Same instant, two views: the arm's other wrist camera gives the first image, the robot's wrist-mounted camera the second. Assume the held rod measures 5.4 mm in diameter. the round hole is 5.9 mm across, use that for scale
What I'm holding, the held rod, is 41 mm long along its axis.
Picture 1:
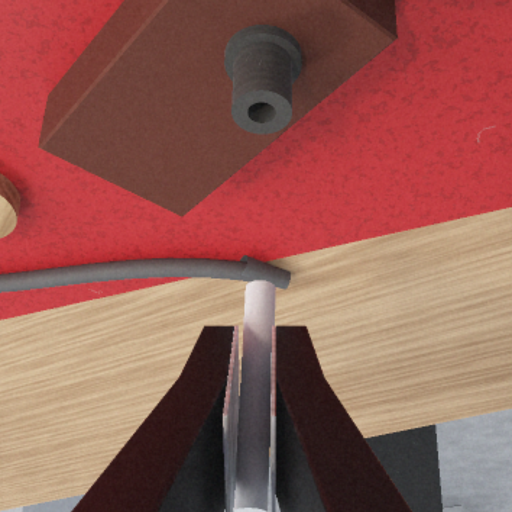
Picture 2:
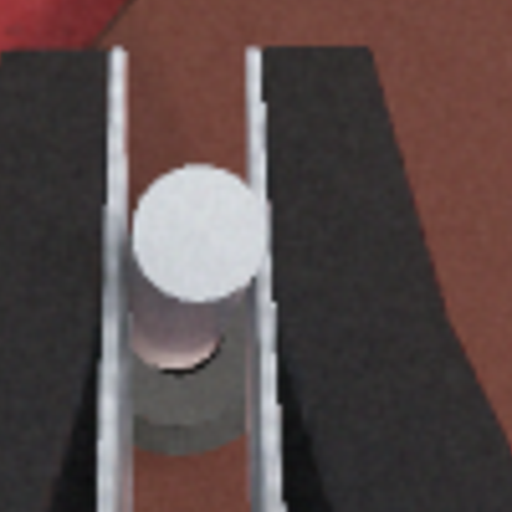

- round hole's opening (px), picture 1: [261, 112]
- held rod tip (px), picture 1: [260, 288]
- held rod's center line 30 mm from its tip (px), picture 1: [253, 447]
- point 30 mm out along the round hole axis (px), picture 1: [258, 232]
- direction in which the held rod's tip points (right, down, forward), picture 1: [0.03, -0.90, 0.44]
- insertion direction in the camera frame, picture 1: [0.01, -0.88, 0.48]
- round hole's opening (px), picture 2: [179, 331]
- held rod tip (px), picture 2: [173, 318]
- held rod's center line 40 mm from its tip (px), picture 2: [198, 235]
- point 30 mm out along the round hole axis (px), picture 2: [184, 312]
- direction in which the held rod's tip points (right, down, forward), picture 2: [-0.06, 0.25, 0.97]
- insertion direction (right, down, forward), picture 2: [-0.04, 0.21, 0.98]
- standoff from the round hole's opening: 42.7 mm
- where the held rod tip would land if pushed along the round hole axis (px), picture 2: [168, 343]
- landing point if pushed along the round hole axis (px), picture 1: [265, 109]

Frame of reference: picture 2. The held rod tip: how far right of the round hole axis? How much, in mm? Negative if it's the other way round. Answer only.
-0.8

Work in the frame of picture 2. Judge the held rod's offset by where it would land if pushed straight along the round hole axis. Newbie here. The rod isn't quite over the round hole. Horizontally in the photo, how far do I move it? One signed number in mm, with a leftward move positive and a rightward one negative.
-0.8 mm

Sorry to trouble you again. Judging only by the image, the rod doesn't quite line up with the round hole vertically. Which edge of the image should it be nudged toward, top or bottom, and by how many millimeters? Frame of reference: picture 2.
Top, 0.8 mm

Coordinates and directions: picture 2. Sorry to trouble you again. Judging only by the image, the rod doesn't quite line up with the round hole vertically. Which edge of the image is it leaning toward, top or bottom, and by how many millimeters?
Bottom, 0.8 mm

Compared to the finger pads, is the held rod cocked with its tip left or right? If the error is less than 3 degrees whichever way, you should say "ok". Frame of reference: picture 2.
ok

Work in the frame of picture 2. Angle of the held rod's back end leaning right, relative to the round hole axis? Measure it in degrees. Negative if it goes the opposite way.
1

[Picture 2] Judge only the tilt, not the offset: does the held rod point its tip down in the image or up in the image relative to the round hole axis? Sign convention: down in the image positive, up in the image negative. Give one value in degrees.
2

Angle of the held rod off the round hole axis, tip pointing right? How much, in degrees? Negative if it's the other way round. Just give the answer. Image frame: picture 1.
1

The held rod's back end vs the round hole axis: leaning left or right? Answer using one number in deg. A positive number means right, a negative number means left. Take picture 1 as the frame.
-1
